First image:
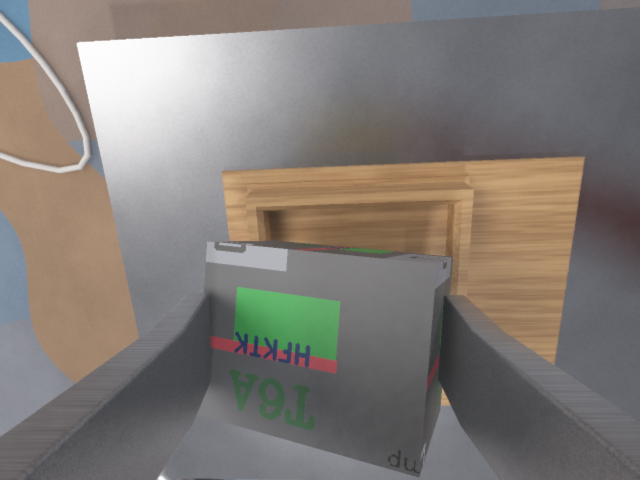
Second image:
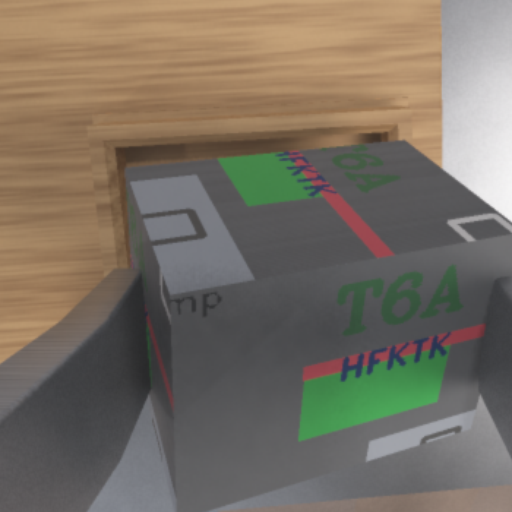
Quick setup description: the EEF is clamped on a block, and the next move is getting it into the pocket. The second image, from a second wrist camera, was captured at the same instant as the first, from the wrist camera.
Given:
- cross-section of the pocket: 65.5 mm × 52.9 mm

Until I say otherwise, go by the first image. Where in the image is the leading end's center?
(352, 319)
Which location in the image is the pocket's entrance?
(359, 280)
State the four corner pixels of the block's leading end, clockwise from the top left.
(277, 240), (453, 256), (440, 410), (267, 371)
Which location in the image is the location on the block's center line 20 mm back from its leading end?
(330, 331)
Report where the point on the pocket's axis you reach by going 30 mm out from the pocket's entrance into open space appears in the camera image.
(362, 322)
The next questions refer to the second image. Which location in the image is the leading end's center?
(271, 250)
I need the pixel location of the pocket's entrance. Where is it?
(260, 248)
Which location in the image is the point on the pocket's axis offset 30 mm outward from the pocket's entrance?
(259, 289)
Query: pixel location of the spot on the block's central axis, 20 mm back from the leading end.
(307, 306)
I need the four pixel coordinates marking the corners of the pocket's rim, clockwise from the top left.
(112, 148), (390, 132), (395, 339), (135, 359)
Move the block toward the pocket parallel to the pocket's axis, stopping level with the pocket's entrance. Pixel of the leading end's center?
(270, 228)
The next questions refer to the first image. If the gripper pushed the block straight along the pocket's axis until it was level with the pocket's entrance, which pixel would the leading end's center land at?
(351, 292)
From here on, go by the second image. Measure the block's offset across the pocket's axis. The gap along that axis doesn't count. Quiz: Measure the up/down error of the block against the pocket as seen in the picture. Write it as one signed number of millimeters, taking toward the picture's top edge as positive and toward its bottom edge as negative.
+4.9 mm
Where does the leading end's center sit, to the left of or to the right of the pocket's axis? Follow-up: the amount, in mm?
2.5 mm right
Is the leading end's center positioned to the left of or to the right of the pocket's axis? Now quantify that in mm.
2.5 mm right
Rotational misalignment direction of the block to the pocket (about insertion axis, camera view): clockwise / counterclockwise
clockwise
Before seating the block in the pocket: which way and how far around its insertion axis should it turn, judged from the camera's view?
counterclockwise 3°
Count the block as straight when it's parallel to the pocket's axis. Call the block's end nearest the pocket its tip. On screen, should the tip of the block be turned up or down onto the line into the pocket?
down
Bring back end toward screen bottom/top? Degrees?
Toward screen top, 17°
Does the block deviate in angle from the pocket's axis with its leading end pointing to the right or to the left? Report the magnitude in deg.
19° left
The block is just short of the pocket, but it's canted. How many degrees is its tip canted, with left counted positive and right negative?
+19°
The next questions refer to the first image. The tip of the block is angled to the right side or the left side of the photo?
It is angled to the right side.
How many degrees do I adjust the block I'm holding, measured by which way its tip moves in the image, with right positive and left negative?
-18°
